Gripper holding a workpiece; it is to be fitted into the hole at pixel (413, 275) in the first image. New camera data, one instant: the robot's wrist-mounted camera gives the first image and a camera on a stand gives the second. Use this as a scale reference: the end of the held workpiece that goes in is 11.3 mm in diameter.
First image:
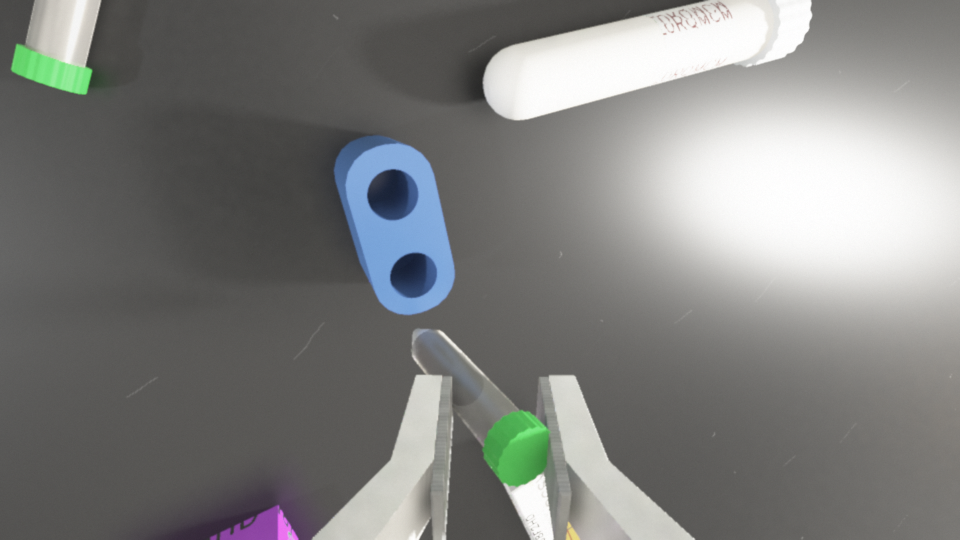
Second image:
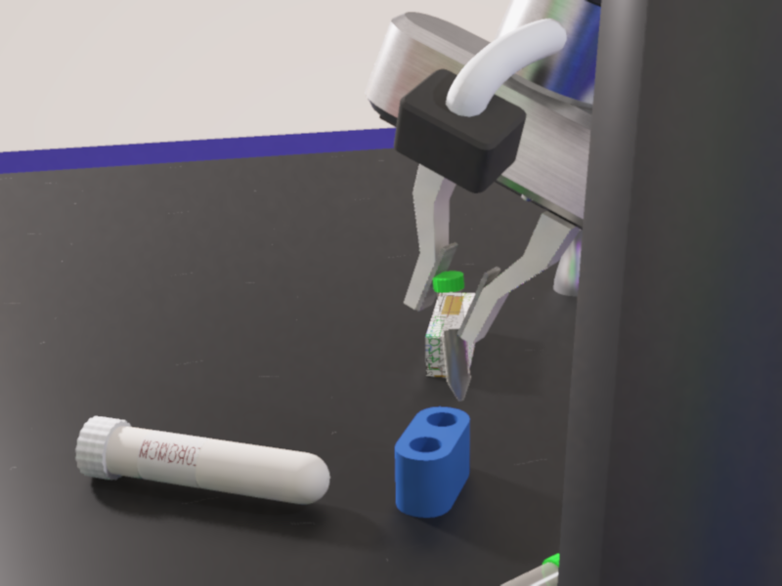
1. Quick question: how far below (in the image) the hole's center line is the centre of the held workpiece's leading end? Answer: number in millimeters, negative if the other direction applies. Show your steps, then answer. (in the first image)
Tip at (417, 332), hole at (413, 275)
Gap along the axis ≈ 2.3 mm
Pushed straight in, it lands at (415, 329)
Its miss has a component of 53.9 px toward the bottom of the picture
Scale that way ≈ 3.0 px/mm
Offset = 53.9 / 3.0 = 18.0 mm
=> +18.0
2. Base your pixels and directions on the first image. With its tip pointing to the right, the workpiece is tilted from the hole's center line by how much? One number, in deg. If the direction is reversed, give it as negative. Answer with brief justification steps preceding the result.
Tip at (417, 332)
50 mm back along its center line: (499, 425)
If it were straight, that would be at (475, 430)
The difference has a component of 25.0 px to the right
At about 4.3 px/mm, that's 25.0 / 4.3 = 5.8 mm
Its tail end leans asin(5.8 / 50) = 7° that way, so its tip points to the left
=> -7
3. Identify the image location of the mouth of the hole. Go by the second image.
(442, 419)
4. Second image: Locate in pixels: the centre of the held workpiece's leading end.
(460, 399)
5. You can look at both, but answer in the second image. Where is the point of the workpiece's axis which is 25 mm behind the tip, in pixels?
(455, 350)
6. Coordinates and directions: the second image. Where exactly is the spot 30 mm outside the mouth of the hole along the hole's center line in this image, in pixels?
(442, 359)
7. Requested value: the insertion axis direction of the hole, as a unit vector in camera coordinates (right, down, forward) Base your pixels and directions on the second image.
[0.02, 0.93, 0.35]
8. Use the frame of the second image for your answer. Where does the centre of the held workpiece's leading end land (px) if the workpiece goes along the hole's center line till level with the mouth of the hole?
(460, 404)
